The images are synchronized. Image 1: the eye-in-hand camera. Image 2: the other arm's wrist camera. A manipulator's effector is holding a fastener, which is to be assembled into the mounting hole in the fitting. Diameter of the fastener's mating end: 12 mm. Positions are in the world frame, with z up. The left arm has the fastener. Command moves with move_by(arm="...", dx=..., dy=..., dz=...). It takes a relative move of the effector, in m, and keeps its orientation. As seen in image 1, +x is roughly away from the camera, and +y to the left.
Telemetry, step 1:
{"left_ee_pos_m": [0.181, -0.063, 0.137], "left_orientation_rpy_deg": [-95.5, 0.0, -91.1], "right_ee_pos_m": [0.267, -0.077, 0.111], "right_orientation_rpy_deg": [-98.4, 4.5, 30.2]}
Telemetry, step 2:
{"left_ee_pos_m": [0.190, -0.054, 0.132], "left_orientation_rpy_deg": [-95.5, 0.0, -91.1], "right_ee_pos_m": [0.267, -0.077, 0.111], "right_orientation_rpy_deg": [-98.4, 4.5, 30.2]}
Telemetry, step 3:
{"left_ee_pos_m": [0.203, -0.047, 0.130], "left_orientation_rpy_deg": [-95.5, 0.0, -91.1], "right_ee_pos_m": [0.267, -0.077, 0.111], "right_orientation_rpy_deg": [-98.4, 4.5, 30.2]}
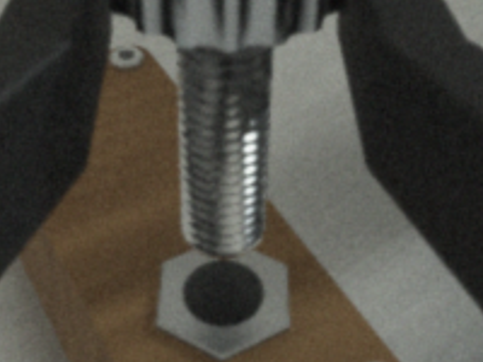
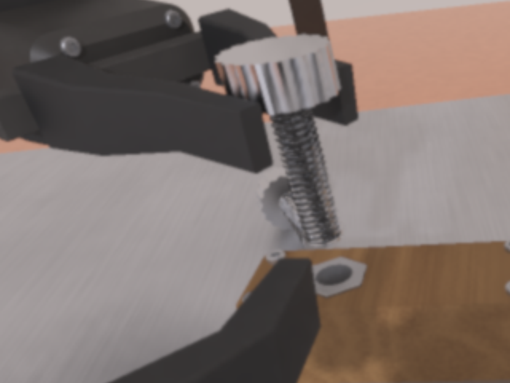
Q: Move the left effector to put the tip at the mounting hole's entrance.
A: move_by(arm="left", dx=0.000, dy=0.000, dz=-0.014)

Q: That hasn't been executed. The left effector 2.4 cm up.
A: move_by(arm="left", dx=0.000, dy=0.000, dz=0.024)
